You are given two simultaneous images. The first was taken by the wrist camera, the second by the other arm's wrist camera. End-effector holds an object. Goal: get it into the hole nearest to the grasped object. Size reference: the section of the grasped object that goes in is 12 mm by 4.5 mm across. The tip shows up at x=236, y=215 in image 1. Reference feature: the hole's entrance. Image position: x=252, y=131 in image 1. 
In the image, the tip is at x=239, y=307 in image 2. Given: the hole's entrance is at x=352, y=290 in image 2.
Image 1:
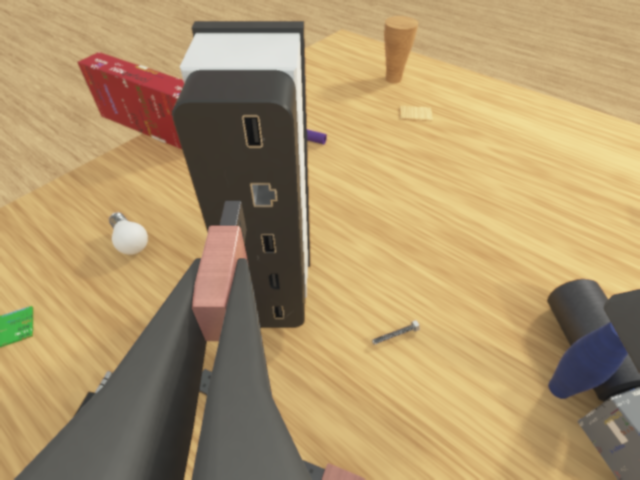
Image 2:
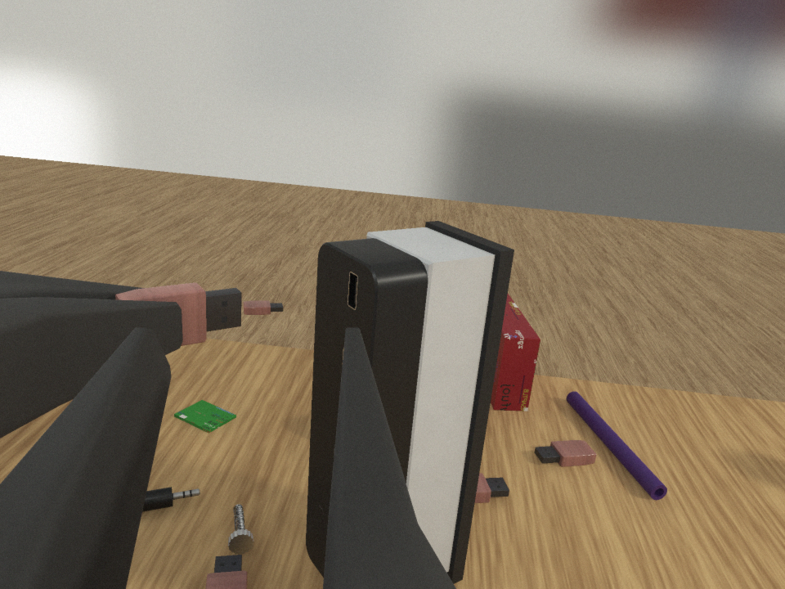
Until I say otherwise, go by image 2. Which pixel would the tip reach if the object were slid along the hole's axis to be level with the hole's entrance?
x=352, y=290
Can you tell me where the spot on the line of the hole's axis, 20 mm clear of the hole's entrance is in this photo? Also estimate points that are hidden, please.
x=302, y=298
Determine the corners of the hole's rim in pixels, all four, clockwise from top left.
x=350, y=271, x=357, y=276, x=355, y=309, x=348, y=304
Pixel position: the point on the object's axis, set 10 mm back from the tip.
x=208, y=311
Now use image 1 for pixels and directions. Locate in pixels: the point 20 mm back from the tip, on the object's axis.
x=225, y=270
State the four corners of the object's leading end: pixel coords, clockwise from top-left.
x=225, y=200, x=241, y=200, x=246, y=229, x=231, y=229
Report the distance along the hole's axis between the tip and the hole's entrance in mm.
42.8 mm
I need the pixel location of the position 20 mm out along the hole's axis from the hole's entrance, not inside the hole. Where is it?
x=246, y=166
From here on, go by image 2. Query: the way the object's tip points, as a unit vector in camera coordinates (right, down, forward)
[0.82, -0.13, 0.56]
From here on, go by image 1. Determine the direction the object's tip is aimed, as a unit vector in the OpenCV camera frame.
[0.00, -0.74, 0.67]
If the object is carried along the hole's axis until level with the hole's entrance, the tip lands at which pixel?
x=252, y=131
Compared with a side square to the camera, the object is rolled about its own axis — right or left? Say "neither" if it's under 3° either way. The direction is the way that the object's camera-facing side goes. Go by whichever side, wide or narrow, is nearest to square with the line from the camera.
left
